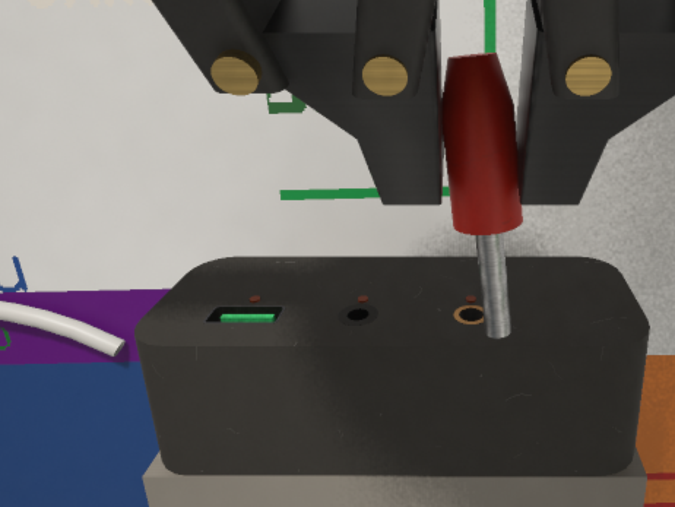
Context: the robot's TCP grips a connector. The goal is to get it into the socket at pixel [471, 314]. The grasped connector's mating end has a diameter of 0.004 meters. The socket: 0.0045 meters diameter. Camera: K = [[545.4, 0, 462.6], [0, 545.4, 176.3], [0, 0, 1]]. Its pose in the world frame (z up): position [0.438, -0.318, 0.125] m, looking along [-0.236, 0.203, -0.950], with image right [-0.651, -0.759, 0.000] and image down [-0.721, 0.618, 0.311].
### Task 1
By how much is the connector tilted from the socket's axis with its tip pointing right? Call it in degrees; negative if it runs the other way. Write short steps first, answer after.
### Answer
Tip at [498, 334]
30 mm back along its center line: [480, 140]
If it were straight, that would be at [503, 141]
The difference has a component of 22.9 px left
At about 7.39 px/mm, that's 22.9 / 7.39 = 3.1 mm
Its rear end leans asin(3.1 / 30) = 6° that way, so its tip points right
Answer: 6

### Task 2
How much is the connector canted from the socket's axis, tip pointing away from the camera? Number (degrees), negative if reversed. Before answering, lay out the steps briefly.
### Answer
Tip at [498, 334]
30 mm back along its center line: [480, 140]
If it were straight, that would be at [503, 141]
The difference has a component of 2.9 px away from the camera
At about 1.84 px/mm, that's 2.9 / 1.84 = 1.6 mm
Its rear end leans asin(1.6 / 30) = 3° that way, so its tip points towards the camera
Answer: -3

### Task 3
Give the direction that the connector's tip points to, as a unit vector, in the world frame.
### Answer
[-0.82, 0.57, 0.06]

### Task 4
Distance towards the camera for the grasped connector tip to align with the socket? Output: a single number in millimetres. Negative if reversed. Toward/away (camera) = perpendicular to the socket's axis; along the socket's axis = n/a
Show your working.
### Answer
Tip at [498, 334], socket at [471, 314]
Gap along the axis ≈ 6.9 mm
Pushed straight in, it lands at [497, 372]
Its miss has a component of 56.7 px towards the camera
Scale that way ≈ 3.53 px/mm
Offset = 56.7 / 3.53 = 16.1 mm
Answer: -16.1

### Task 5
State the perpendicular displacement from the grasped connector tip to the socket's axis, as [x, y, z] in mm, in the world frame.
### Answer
[2.5, 2.9, -16.2]

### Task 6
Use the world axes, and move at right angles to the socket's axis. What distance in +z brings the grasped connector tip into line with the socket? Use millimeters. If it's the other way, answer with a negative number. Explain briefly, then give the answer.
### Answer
Move right ≈ -4.6 mm, along [-0.65, -0.76, 0.04]
Move away from the camera ≈ 16.0 mm, along [-0.03, -0.03, -1.00]
z: -4.6 × 0.04 + 16.0 × -1.0 = -16.2 mm
Answer: -16.2

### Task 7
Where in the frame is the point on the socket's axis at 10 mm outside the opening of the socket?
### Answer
[471, 265]

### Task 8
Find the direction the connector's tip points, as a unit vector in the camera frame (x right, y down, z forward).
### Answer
[0.10, 0.96, 0.25]

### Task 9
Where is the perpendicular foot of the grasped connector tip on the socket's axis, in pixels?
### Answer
[471, 281]
